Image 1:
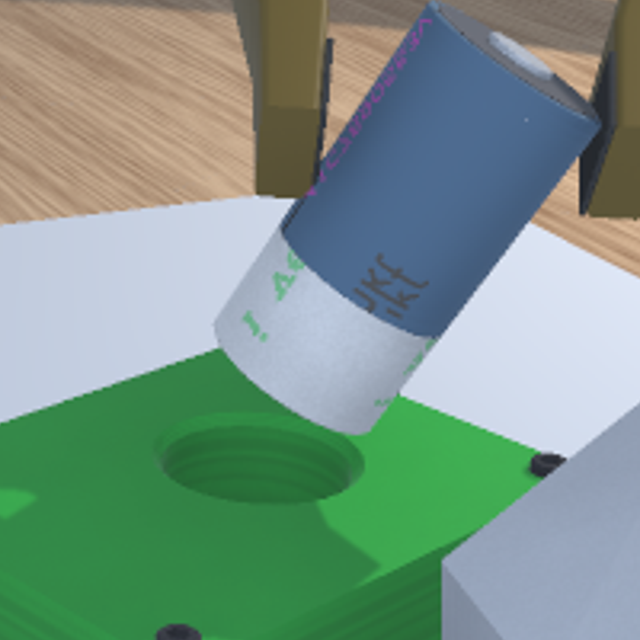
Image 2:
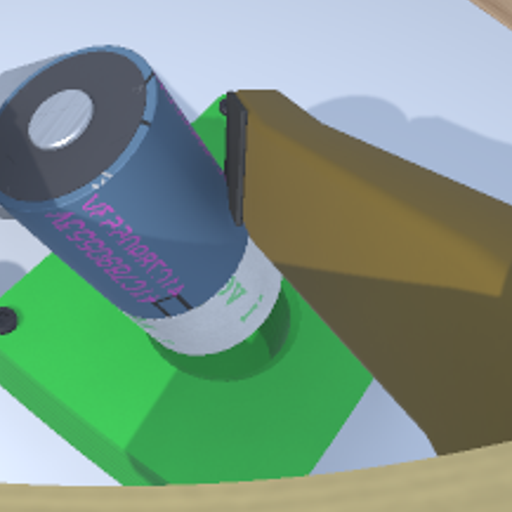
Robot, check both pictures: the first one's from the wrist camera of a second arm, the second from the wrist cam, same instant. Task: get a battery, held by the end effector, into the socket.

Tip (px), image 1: [292, 375]
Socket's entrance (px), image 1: [257, 455]
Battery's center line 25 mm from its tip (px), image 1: [378, 254]
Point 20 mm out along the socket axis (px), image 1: [268, 349]
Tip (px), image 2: [209, 285]
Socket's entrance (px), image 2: [221, 309]
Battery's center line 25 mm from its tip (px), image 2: [160, 231]
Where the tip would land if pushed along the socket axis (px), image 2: [203, 317]
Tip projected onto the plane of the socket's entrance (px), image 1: [283, 453]
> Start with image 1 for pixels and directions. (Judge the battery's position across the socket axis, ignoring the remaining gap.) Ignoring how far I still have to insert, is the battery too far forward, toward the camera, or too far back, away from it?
It's too far back.
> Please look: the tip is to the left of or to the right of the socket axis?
Right
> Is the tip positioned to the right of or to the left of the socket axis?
Right
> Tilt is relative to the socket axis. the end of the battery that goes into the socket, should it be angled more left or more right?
right
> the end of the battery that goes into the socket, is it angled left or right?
left
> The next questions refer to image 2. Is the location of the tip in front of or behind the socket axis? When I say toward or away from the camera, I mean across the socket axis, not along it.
In front
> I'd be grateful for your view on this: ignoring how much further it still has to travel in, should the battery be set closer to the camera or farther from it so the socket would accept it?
farther
